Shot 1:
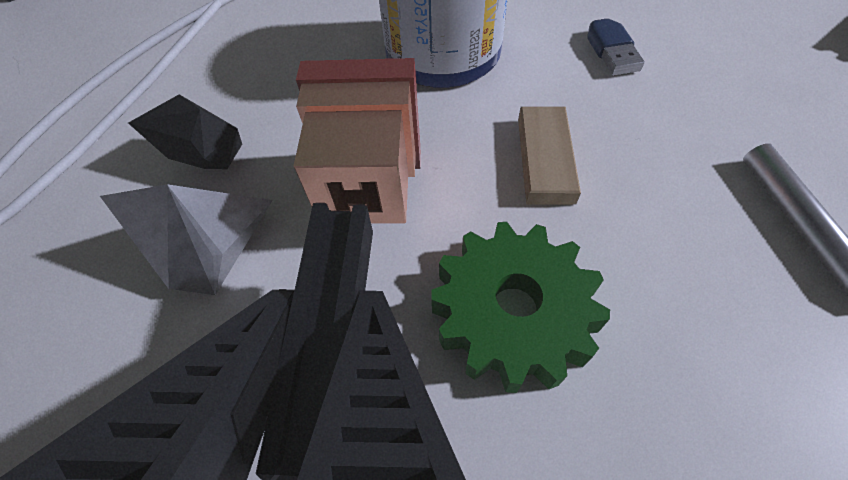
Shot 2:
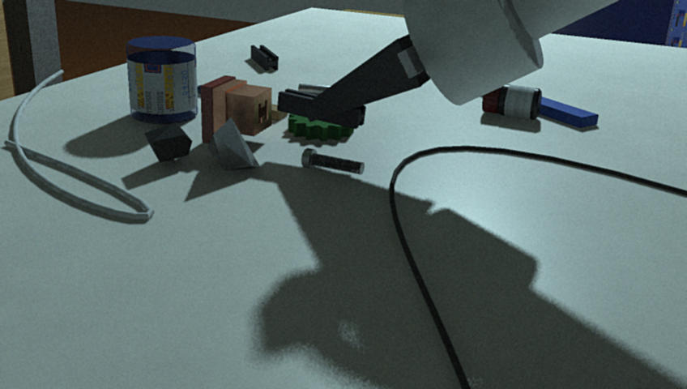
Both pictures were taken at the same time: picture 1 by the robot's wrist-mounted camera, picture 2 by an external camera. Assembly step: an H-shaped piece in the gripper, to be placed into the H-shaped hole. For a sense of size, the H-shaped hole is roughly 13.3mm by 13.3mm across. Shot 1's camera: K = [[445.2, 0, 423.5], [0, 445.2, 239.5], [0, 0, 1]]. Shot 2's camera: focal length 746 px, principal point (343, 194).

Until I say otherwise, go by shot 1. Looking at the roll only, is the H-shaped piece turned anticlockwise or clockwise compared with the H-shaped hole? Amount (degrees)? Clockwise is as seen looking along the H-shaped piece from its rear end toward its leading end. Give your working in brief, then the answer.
Across its leading end, its midline runs from (322, 214) to (367, 216)
Matched to the H-shaped hole, that would run from (323, 214) to (367, 216)
So it's rolled about 2° clockwise
Answer: Clockwise, 2 degrees
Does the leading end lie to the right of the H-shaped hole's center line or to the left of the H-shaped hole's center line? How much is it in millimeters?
Left, 1.9 mm
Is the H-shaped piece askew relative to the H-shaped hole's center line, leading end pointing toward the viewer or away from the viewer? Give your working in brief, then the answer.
If it were straight, the H-shaped piece would be seen about 57° from end-on
It's seen about 61° from end-on
Its rear end leans 61 - 57 = 4° away from the viewer, so its leading end points toward the viewer
Answer: Toward
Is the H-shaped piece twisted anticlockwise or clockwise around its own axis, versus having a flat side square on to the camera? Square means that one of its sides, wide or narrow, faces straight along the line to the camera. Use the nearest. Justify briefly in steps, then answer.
Across its leading end, its midline runs from (322, 214) to (367, 216)
Square to the camera, that would run from (322, 211) to (367, 219)
So it's rolled about 14° anticlockwise
Answer: Anticlockwise
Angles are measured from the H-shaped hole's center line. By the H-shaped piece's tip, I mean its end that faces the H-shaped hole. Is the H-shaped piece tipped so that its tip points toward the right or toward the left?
Its tip points toward the right.
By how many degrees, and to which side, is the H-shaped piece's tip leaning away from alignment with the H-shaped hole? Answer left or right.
2 degrees, right
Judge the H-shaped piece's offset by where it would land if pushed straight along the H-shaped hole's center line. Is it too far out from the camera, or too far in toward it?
Too far in toward the camera, 10.2 mm.
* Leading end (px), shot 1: (345, 215)
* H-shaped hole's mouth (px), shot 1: (354, 198)
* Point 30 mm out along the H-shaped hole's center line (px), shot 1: (342, 296)
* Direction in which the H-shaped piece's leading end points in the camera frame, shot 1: [0.07, -0.89, 0.46]
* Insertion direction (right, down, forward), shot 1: [0.02, -0.86, 0.52]
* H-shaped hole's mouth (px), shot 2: (263, 111)
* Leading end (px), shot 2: (281, 99)
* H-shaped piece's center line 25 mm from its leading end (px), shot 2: (315, 107)
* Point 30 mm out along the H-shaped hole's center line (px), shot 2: (304, 118)
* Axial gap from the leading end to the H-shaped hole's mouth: 12.9 mm
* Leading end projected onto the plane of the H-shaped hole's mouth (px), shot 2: (263, 96)
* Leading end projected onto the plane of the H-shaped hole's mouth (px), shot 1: (350, 174)
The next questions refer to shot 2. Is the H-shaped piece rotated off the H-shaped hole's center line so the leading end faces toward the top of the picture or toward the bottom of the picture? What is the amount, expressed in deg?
Up, 4 degrees
